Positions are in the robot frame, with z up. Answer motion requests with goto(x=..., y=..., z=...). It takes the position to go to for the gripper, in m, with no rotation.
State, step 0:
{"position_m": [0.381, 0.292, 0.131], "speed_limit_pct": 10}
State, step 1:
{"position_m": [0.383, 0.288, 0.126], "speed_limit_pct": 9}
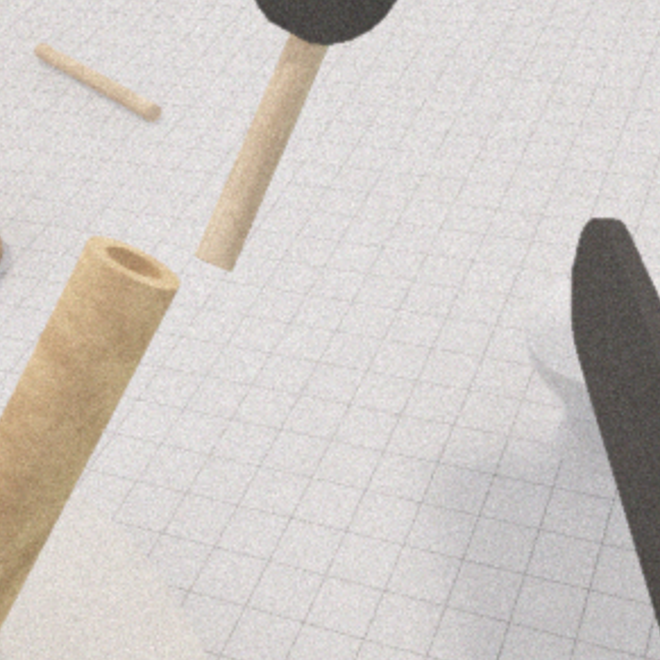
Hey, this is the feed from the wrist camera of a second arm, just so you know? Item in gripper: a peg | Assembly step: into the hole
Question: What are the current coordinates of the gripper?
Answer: [0.383, 0.288, 0.126]

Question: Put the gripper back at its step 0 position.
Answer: goto(x=0.381, y=0.292, z=0.131)
